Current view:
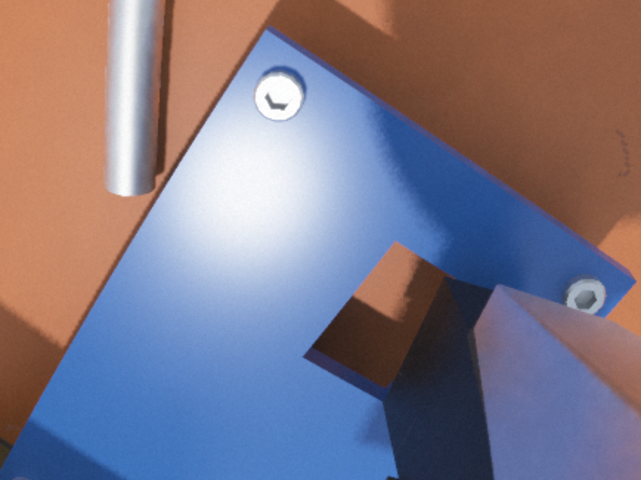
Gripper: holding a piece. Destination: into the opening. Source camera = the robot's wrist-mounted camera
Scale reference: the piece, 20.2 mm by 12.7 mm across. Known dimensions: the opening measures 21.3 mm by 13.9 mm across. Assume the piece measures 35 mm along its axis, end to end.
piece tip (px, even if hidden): (455, 350)
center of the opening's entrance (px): (390, 327)
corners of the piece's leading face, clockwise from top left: (446, 280), (521, 302), (463, 412), (390, 395)
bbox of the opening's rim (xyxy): [302, 240, 482, 403]
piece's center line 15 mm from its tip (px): (482, 420)
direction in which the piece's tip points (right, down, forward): [-0.08, -0.28, 0.96]
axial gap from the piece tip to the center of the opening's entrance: 2.3 mm
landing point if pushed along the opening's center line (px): (453, 340)
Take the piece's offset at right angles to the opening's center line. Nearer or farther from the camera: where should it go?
nearer
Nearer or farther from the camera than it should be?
farther
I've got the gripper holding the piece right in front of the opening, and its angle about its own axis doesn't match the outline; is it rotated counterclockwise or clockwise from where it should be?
It's rotated 13° counterclockwise from where it should be.
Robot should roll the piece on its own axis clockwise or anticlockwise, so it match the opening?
clockwise
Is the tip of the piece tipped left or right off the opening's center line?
left
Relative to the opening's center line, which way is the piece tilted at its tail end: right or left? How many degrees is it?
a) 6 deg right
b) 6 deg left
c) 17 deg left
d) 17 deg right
a
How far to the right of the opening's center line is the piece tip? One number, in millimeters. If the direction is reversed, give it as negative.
8.0
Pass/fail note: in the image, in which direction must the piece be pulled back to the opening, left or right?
Left
